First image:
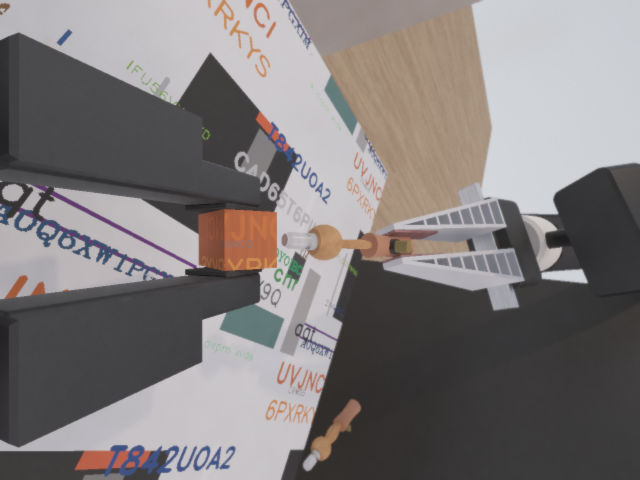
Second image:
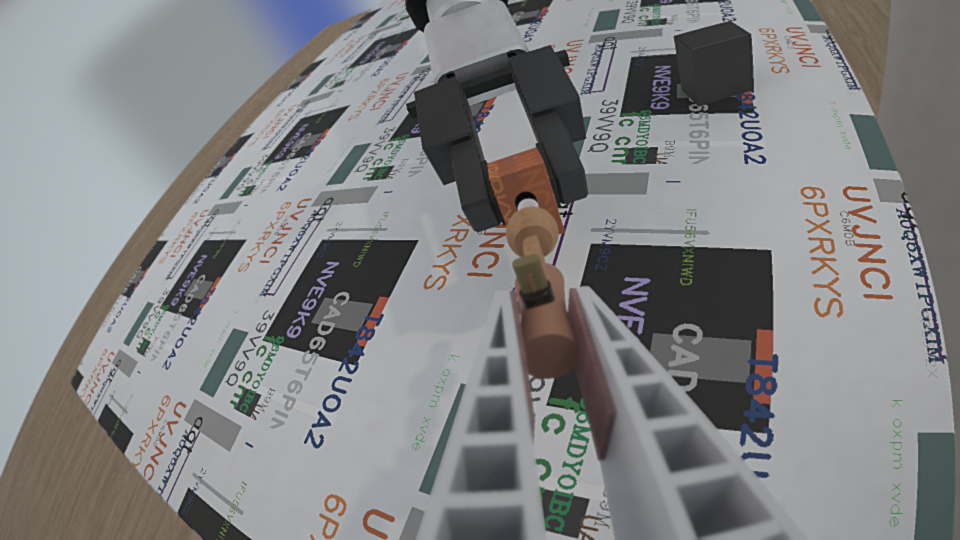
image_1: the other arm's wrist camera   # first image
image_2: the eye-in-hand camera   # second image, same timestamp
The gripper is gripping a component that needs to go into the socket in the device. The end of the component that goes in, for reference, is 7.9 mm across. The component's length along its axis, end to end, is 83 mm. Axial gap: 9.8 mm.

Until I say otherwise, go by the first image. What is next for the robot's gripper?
Swing the component's tail end 3° up in the image, pivoting on its tip. Move the component 2.2 mm away from the camera. Then push it straight in.

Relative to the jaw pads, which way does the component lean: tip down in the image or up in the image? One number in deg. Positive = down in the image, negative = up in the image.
-3
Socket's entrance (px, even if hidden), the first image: (262, 241)
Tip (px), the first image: (284, 239)
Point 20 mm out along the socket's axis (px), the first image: (301, 240)
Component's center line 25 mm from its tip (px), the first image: (328, 242)
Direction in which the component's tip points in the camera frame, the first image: [-0.80, -0.05, -0.60]
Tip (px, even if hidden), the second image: (528, 205)
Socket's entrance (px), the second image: (525, 201)
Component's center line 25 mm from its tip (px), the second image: (532, 236)
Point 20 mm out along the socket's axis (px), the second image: (531, 222)
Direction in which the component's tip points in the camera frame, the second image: [0.03, -0.53, 0.85]
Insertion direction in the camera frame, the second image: [-0.02, -0.51, 0.86]
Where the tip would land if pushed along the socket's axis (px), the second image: (525, 196)
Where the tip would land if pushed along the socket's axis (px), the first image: (264, 239)

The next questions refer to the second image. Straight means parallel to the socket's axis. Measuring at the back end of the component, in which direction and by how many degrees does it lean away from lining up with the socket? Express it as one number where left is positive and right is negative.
+3°

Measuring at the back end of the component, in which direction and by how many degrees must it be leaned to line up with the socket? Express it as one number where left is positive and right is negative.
-3°
